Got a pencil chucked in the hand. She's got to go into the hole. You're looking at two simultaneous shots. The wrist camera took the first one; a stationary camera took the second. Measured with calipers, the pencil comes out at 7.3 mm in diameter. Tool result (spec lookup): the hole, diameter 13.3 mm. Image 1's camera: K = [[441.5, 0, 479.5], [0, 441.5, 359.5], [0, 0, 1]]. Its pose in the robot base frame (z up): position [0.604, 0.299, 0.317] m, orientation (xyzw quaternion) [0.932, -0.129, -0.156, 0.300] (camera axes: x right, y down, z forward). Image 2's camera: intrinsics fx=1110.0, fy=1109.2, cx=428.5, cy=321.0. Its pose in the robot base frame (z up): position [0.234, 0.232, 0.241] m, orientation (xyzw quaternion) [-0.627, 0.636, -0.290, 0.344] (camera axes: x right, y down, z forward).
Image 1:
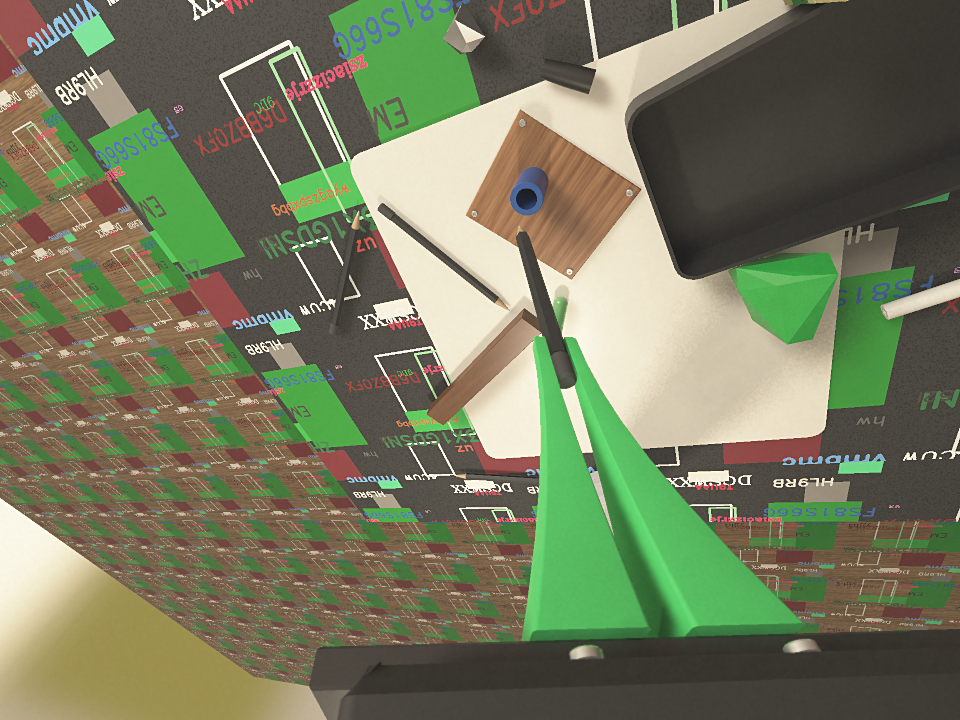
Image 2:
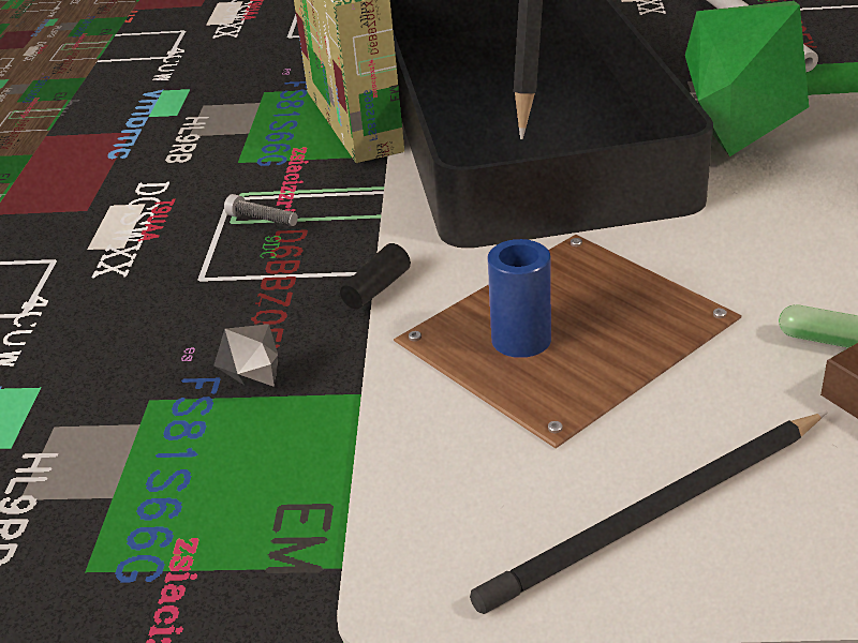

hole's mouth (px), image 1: (526, 199)
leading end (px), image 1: (519, 226)
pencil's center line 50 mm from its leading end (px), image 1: (531, 267)
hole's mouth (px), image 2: (518, 255)
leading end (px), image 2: (521, 139)
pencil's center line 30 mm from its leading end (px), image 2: (528, 40)
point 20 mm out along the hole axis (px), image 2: (517, 203)
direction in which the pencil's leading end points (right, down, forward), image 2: [-0.03, 0.92, 0.39]
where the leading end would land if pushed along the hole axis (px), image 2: (524, 253)
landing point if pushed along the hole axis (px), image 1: (529, 201)

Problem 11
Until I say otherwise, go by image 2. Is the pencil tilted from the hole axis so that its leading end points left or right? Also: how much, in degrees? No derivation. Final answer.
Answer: left, 5.3 deg

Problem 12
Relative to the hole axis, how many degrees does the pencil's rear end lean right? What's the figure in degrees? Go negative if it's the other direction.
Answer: 5.3

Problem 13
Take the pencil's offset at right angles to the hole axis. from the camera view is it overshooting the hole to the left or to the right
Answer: to the right

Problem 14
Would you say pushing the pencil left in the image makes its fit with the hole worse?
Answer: No

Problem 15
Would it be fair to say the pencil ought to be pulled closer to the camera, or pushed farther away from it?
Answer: pulled

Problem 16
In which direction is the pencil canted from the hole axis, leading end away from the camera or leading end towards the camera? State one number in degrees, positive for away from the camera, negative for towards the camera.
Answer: -14.1

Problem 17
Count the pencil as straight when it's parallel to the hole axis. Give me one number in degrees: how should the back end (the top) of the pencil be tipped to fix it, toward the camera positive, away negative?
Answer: +14.1°

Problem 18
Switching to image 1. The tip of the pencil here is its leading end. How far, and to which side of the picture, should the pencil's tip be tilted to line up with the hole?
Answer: 14.4° to the right
